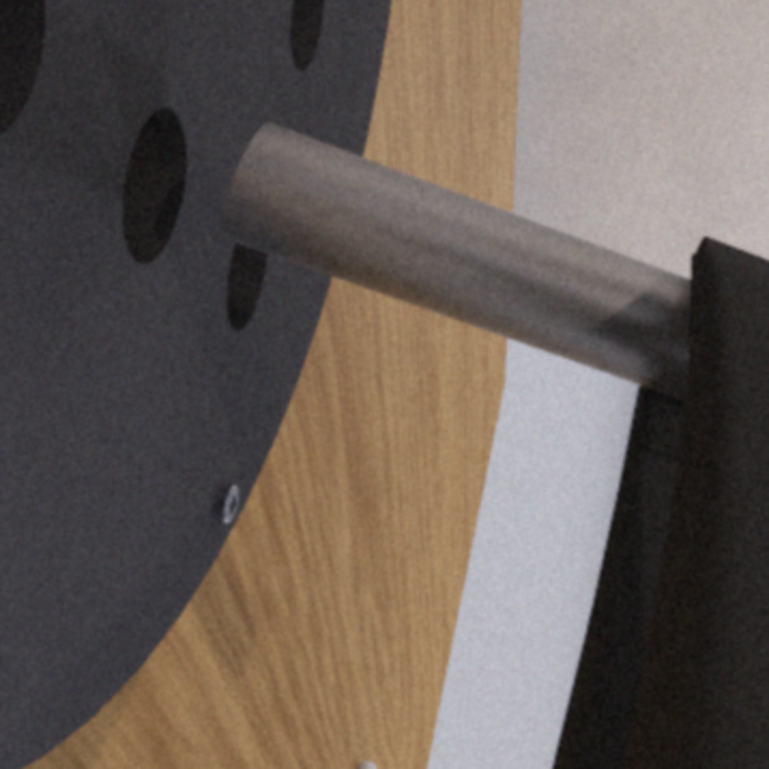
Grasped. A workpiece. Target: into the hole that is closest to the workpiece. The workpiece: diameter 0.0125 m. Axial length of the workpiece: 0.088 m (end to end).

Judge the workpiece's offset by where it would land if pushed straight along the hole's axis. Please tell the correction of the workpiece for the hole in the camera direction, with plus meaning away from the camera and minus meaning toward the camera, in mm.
-2 mm

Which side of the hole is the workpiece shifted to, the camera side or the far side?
The far side, 2 mm.

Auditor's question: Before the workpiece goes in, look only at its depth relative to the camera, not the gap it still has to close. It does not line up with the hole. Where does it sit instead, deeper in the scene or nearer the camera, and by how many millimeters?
Deeper in the scene, 2 mm

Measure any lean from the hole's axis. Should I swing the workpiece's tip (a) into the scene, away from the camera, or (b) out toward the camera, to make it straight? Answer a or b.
a

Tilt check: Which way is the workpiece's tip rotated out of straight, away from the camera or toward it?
The tip is rotated 4° toward the camera.

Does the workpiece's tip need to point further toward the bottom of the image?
Yes

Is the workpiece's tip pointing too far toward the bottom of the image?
No

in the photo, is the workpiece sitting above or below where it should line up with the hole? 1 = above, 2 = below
1
